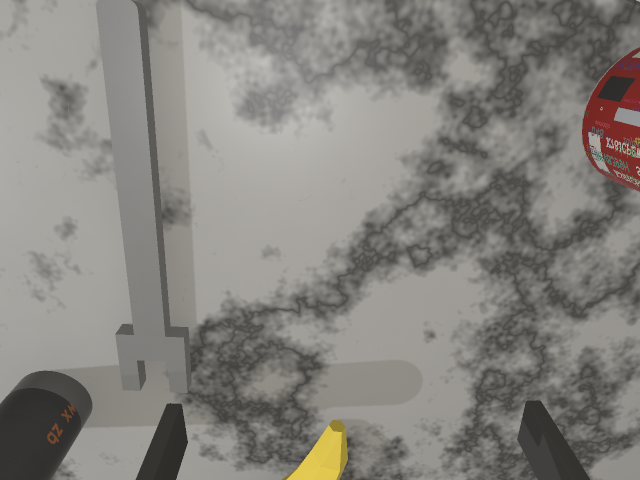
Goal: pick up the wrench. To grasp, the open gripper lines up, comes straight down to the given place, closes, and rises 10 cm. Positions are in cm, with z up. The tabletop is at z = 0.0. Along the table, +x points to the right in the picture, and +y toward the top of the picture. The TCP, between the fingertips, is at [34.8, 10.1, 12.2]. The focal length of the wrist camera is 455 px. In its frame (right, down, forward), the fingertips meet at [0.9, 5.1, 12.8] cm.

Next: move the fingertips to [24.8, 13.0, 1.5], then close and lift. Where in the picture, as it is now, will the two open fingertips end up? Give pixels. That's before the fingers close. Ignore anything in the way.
[25, 201] and [225, 200]

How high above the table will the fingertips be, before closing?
1.5 cm

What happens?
The fingers miss it, and close on air.
